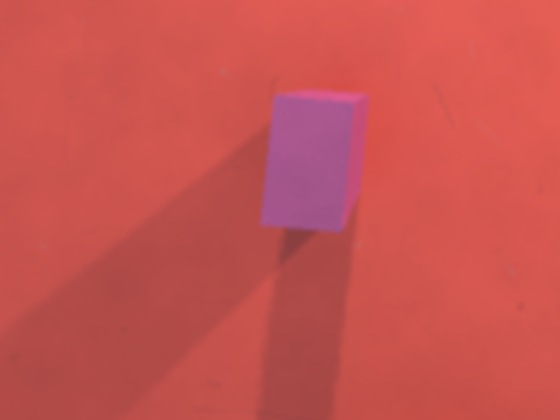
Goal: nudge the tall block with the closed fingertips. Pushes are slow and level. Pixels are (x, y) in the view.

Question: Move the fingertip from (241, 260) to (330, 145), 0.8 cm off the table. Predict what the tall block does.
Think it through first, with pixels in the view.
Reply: In the view, it goes mostly up.
The center of mass is at (323, 149). Projected to the push's height, it's at (333, 140).
The push's line passes through the center of mass.
Pushing up, through the center of mass, slides it with almost no turn.
Answer: It slides along with almost no turn.
